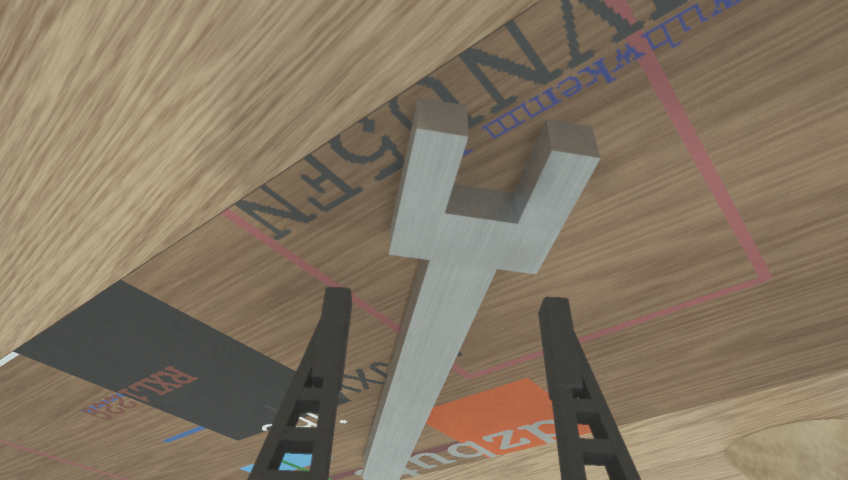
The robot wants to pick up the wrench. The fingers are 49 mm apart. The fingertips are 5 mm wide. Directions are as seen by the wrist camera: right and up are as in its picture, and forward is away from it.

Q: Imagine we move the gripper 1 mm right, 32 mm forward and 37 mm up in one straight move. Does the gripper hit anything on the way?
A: Yes.

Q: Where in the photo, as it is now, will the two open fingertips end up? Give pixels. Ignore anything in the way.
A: [368, 168] and [523, 176]

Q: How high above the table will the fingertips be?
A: -13 mm
